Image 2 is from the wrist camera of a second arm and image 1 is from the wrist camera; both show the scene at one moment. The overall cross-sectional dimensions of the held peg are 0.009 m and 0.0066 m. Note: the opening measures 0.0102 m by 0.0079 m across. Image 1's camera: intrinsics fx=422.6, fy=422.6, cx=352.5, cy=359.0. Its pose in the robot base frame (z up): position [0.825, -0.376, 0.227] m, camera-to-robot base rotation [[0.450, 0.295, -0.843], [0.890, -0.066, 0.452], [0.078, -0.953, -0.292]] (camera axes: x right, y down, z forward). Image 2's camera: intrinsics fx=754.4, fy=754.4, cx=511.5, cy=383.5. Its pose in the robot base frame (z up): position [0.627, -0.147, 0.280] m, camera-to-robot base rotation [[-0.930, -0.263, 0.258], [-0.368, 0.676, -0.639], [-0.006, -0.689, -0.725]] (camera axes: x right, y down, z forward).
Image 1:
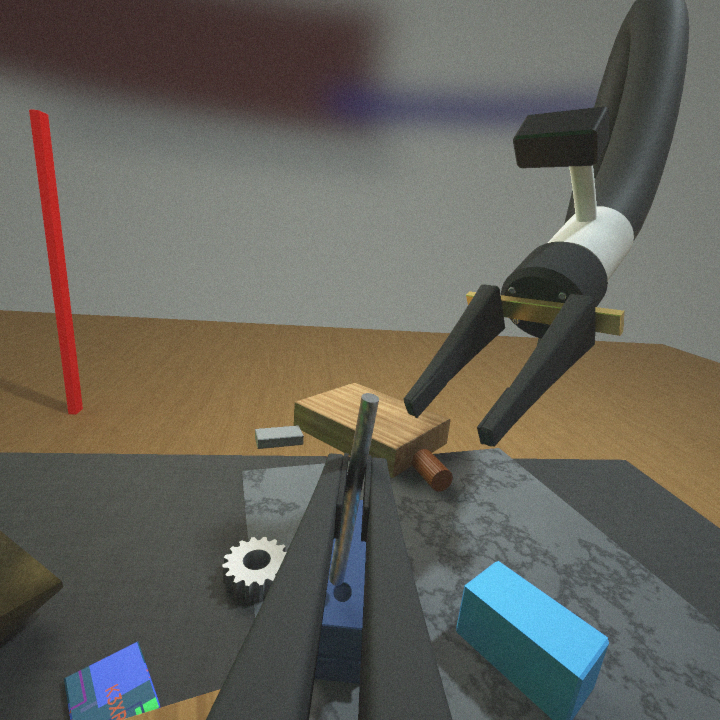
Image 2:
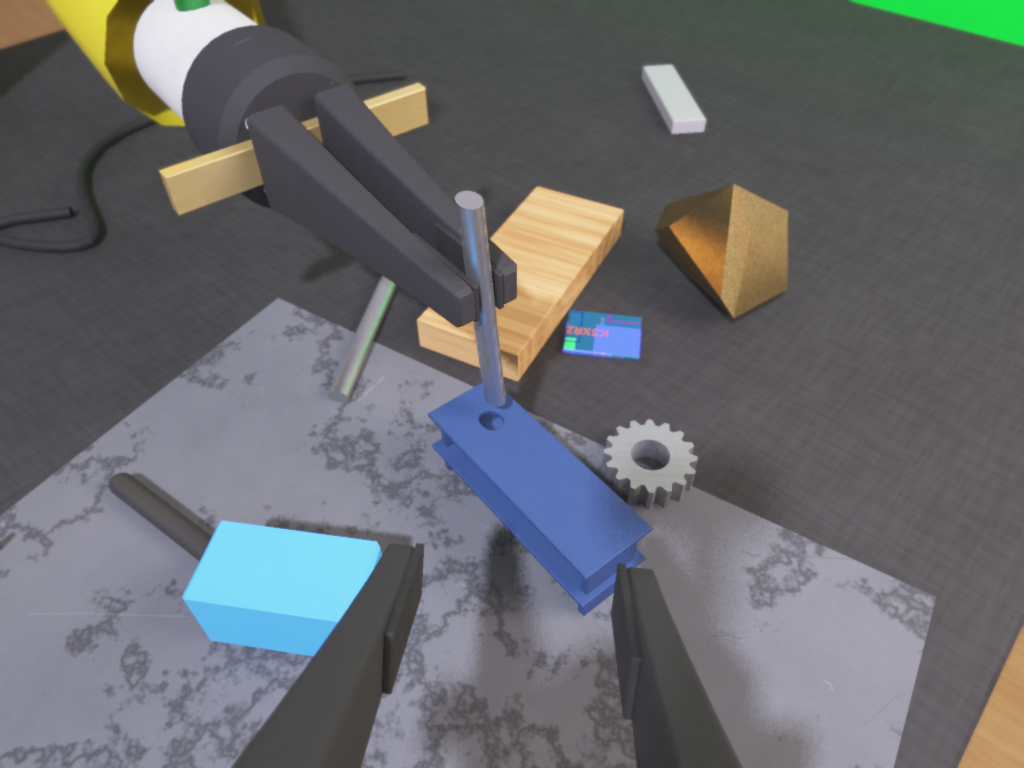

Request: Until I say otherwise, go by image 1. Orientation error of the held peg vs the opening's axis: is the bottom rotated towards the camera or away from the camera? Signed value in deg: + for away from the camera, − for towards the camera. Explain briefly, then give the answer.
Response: If it were straight, the held peg would be seen about 46° from end-on
It's seen about 46° from end-on
Its top leans 46 - 46 = 0°
Final answer: 0
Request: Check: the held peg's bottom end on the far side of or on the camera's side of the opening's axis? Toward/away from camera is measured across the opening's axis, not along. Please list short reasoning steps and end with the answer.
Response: Image 1: bottom at [336, 577], opening at [342, 591]
Image 2: bottom at [494, 397], opening at [491, 420]
Let g be the gap along the axis, d the offset away from image 1's camera, and s the offset to the right in image 1
s ≈ -2.9 mm
In image 1 it looks 5.0 mm out along the axis: 0.7 g + 0.72 d + 0.01 s = 5.0
In image 2 it looks 7.7 mm out along the axis: 0.65 g - 0.61 d - 0.45 s = 7.7
Solving: g = 8.6 mm, d = -1.3 mm
Final answer: Camera's side
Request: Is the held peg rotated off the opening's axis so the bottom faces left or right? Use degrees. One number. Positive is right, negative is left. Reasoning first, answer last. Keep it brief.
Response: Bottom at [336, 577]
50 mm back along its center line: [356, 474]
If it were straight, that would be at [345, 473]
The difference has a component of 10.7 px right
At about 2.59 px/mm, that's 10.7 / 2.59 = 4.1 mm
Its top leans asin(4.1 / 50) = 5° that way, so its bottom points left
Final answer: -5
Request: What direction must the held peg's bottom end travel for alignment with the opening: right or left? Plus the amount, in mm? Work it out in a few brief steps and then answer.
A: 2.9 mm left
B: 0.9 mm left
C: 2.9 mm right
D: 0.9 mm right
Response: Bottom at [336, 577], opening at [342, 591]
Gap along the axis ≈ 8.6 mm
Pushed straight in, it lands at [335, 593]
Its miss has a component of 6.9 px left
Scale that way ≈ 2.34 px/mm
Offset = 6.9 / 2.34 = 2.9 mm
Final answer: C
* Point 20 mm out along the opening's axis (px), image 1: [345, 553]
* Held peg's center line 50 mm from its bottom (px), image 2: [481, 290]
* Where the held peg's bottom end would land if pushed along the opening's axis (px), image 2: [495, 413]
